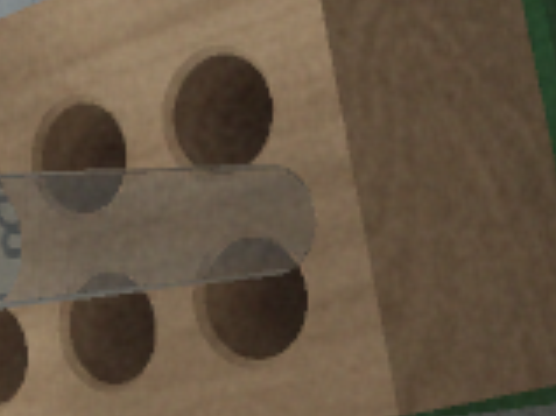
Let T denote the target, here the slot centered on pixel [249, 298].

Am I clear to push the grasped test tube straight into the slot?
Not yet. Tilt the grasped test tube's tail end 2 deg toward the top of the picture and 3 deg toward the viewer, pivoting on its tip. Shift the grasped test tube 9.7 mm toward the bottom of the picture and 12.2 mm away from the viewer. Then slide it straight in.
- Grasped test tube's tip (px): (273, 219)
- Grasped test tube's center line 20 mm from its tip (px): (163, 228)
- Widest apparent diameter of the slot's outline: 123 px
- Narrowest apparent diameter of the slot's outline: 102 px
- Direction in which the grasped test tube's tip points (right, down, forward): [0.74, -0.06, 0.68]
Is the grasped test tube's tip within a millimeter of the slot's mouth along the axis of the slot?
No
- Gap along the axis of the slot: 11.8 mm
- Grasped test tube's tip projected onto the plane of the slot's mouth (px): (327, 218)
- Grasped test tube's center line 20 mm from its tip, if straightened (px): (169, 221)
